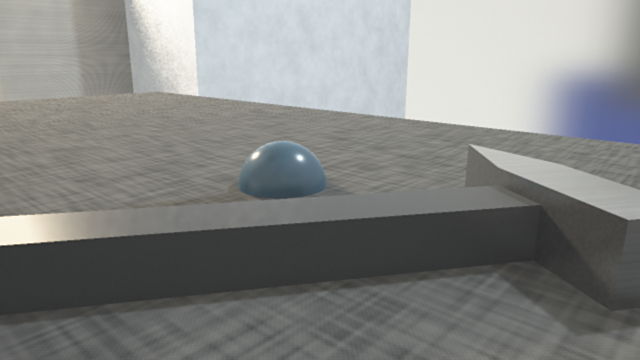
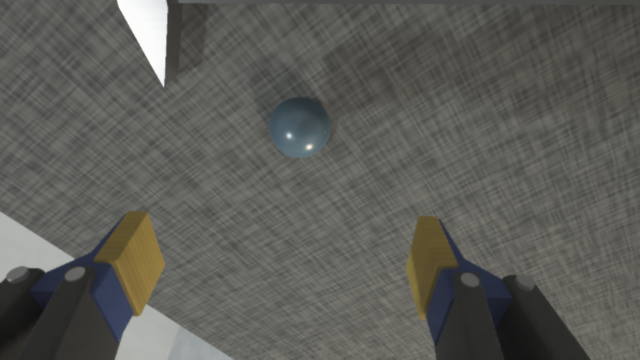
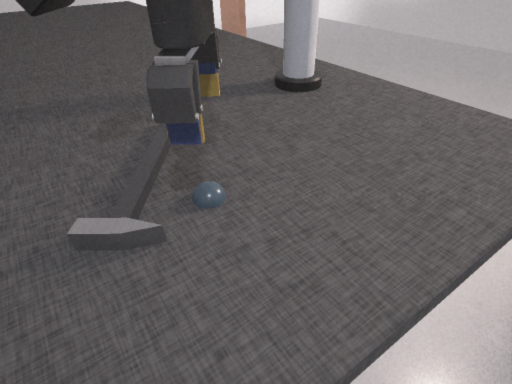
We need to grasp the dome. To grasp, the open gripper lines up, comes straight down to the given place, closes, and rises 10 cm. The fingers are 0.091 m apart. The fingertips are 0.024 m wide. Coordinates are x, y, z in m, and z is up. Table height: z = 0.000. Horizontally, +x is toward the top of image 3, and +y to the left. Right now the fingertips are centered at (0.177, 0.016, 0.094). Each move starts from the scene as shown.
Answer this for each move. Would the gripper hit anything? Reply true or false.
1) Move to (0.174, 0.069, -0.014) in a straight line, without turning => true
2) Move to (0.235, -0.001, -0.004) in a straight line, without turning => true
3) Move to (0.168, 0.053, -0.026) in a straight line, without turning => true
